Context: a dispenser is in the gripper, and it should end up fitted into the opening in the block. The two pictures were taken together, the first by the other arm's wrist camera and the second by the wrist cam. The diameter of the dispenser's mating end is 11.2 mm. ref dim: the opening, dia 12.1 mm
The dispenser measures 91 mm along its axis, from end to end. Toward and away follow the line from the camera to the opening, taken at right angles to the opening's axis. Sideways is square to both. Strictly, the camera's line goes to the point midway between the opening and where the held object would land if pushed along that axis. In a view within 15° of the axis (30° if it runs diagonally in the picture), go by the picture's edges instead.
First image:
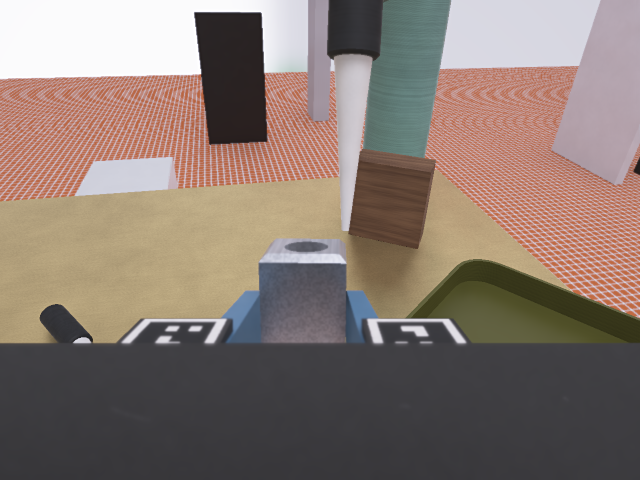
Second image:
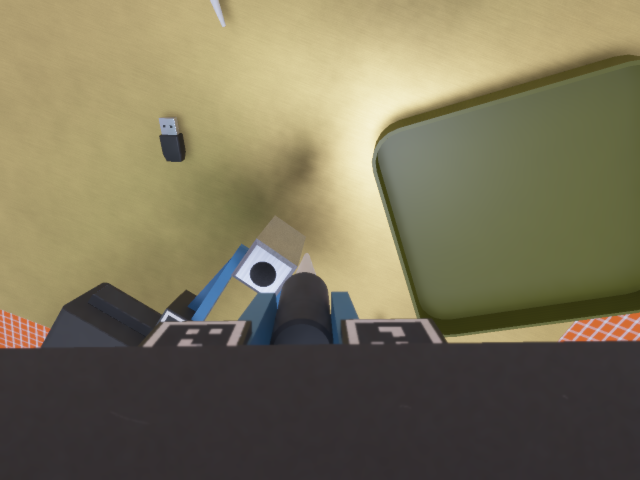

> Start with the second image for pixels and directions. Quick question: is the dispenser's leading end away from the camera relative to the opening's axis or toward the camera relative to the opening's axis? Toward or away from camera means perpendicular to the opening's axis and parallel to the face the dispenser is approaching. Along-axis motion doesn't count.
Toward
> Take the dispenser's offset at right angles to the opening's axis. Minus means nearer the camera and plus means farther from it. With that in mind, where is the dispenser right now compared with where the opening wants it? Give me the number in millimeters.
-15.6 mm
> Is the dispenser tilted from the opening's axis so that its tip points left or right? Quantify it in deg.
Left, 2°
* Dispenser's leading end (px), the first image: (345, 230)
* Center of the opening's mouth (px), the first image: (306, 246)
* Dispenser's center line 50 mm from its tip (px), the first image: (352, 62)
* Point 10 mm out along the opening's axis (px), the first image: (306, 210)
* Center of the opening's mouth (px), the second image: (263, 274)
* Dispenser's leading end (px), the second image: (306, 255)
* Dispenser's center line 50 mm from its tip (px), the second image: (304, 292)
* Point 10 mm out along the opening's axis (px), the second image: (259, 281)
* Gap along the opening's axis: 0.7 mm
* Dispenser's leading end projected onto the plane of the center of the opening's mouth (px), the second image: (306, 255)
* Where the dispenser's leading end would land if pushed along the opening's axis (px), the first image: (345, 232)
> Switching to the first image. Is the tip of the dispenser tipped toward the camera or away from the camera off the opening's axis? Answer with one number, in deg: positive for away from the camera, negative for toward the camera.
-1
